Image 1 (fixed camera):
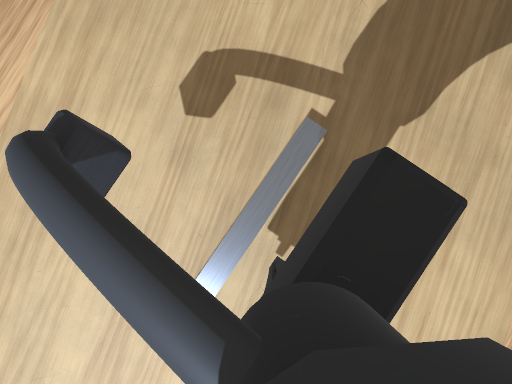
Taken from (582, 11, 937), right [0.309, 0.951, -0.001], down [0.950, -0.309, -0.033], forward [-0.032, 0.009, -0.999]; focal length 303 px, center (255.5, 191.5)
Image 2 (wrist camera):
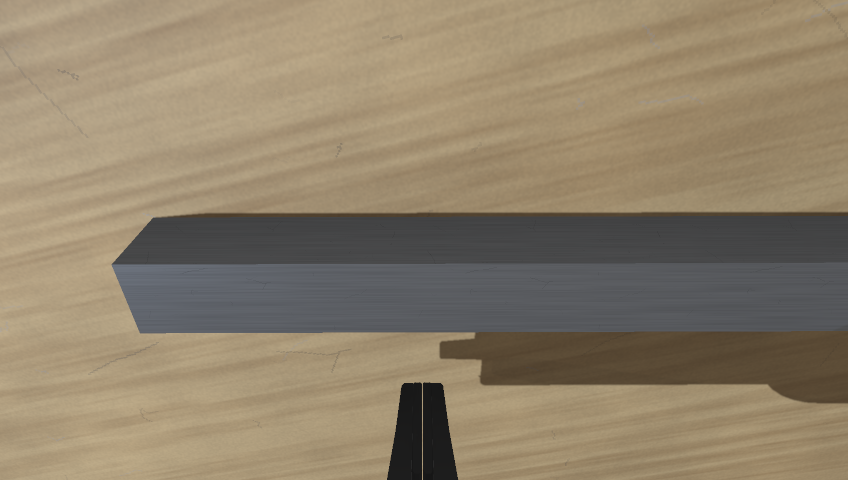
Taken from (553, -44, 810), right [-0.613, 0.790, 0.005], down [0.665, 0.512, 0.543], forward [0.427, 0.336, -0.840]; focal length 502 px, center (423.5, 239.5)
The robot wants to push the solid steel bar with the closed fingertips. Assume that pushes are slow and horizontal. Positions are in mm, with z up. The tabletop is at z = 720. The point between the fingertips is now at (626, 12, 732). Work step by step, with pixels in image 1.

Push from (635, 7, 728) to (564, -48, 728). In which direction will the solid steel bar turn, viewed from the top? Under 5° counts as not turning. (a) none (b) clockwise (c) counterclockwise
Center of mass: (254, 215)
Path: (274, 278) to (166, 204)
Looking along the push, its line passes 28 mm left of the center of mass.
Pushing on the left turns it clockwise.
Answer: b
